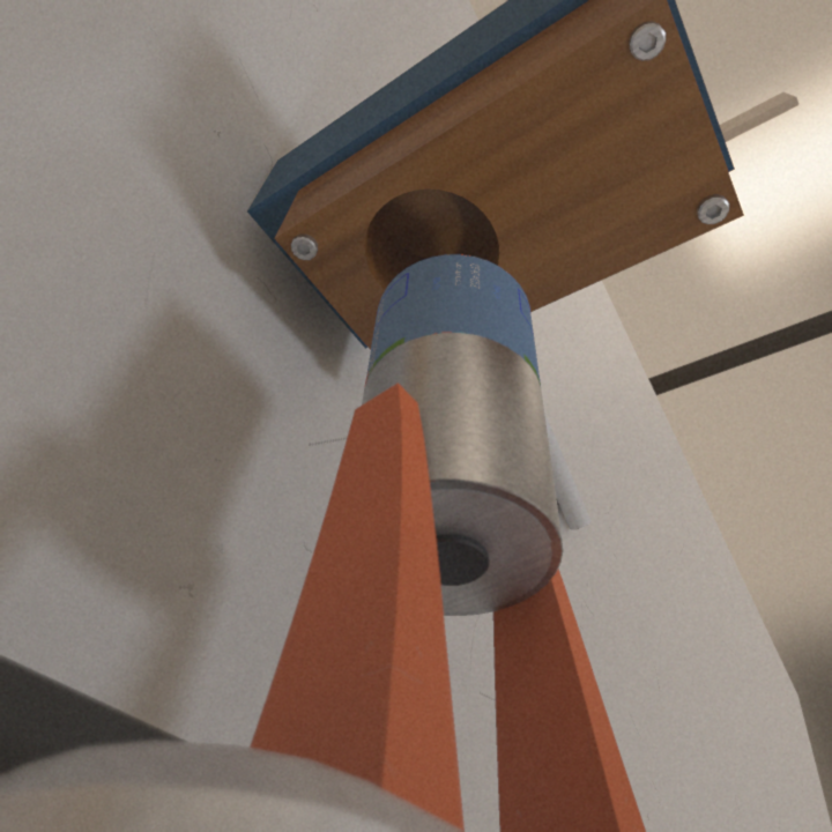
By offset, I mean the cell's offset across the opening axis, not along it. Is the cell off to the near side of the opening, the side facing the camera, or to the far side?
near
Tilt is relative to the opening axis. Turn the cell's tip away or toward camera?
toward
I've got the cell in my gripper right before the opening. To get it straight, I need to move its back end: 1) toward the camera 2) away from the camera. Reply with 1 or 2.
2
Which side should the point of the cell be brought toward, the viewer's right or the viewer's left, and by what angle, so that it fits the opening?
The viewer's right, 3°
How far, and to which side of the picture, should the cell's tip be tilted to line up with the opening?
3° to the right
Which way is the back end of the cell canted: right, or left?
It's canted right.
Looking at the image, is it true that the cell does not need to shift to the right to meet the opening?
Yes
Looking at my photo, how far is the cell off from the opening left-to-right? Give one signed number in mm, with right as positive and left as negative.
+7 mm
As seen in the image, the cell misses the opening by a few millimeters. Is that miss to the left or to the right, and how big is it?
To the right, 7 mm
